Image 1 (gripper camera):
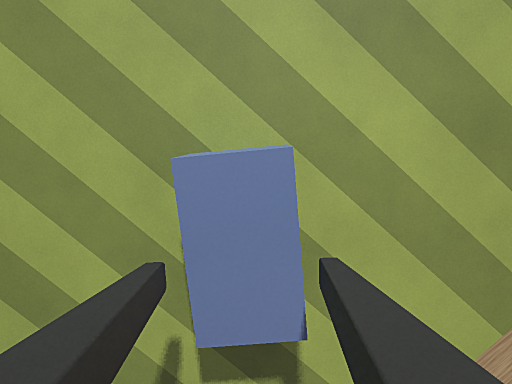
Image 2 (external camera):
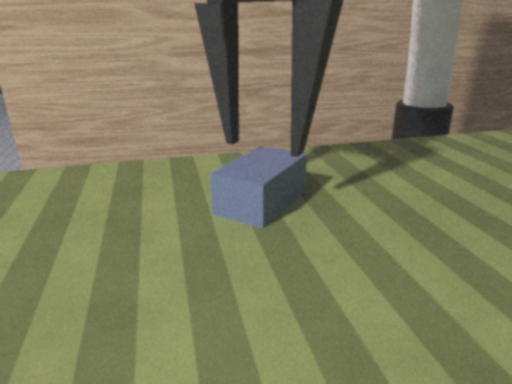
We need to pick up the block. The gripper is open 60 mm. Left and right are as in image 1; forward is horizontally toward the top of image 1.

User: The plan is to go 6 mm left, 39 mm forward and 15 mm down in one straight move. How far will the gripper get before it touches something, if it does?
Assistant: All the way
